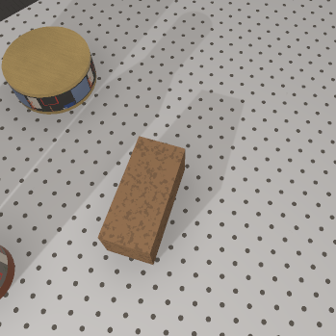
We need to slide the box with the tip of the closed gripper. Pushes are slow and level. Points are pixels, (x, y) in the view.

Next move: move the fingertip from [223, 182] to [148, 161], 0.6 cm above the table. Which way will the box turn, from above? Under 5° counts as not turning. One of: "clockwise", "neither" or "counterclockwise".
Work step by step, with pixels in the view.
In the view, it goes mostly left.
The center of mass is at [146, 199]. Projected to the push's height, it's at [147, 205].
The push's line passes above the center of mass.
Pushing left, above the center of mass, turns it counterclockwise.
Answer: counterclockwise
